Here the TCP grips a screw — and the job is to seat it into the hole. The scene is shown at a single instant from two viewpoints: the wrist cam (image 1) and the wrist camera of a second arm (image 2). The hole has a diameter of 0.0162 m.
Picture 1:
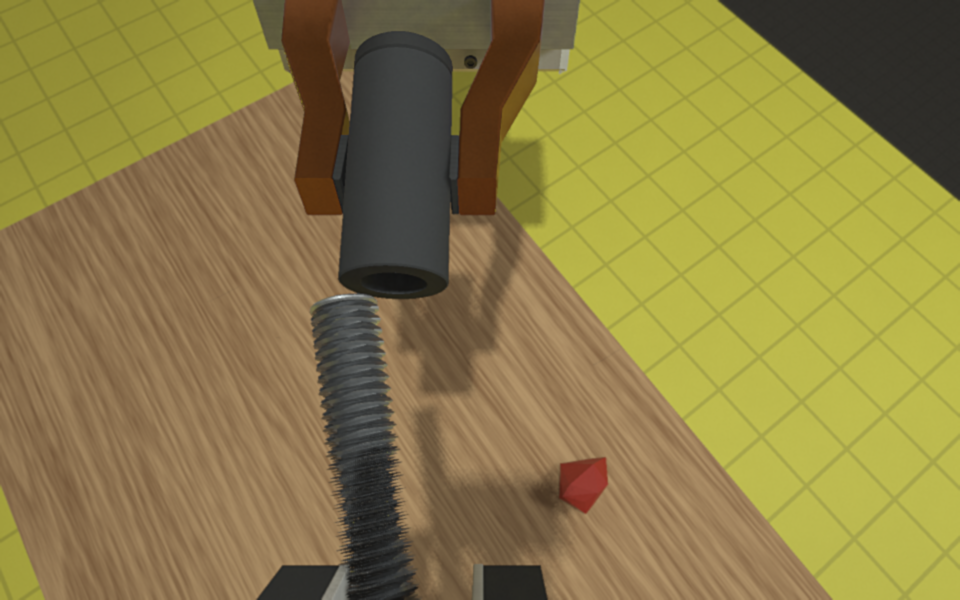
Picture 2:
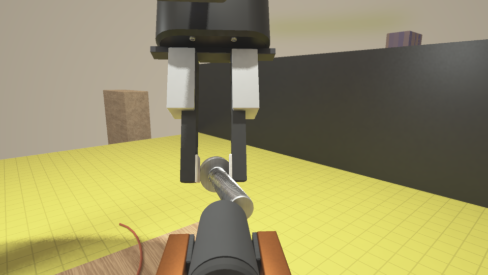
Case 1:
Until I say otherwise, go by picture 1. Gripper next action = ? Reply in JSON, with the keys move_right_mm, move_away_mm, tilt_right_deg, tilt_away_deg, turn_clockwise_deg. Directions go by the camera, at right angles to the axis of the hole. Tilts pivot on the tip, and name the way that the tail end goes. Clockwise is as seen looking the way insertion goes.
{"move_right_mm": 11.3, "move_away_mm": 2.9, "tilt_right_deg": -11, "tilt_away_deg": 2, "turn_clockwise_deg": 0}
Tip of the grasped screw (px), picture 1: (343, 304)
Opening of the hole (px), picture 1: (393, 283)
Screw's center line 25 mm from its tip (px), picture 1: (357, 412)
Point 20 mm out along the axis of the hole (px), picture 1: (390, 365)
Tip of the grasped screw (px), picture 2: (241, 209)
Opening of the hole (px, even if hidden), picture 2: (223, 222)
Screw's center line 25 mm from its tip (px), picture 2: (231, 195)
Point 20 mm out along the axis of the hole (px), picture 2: (223, 209)
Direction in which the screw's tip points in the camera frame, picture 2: [0.26, 0.10, -0.96]
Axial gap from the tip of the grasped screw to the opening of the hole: 7 mm
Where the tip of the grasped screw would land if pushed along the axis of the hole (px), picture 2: (242, 213)
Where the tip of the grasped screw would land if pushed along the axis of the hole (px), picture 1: (345, 276)
